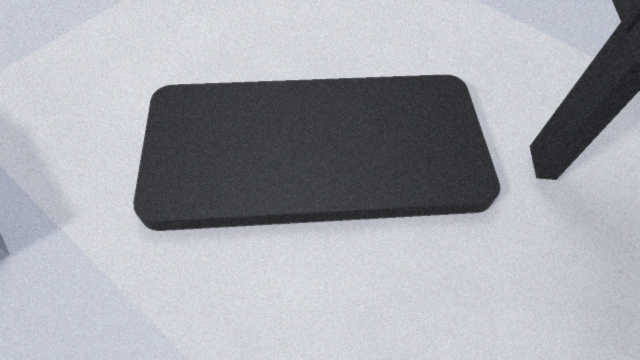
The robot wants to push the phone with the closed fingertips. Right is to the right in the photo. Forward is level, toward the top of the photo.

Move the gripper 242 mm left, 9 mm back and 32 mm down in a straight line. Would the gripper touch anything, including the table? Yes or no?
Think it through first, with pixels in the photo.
Path of the gripper's tip: [542, 163] to [62, 205]
Height above the table: 4 mm to -28 mm
After 22 mm, a finger hits the phone at [495, 173].
Answer: Yes
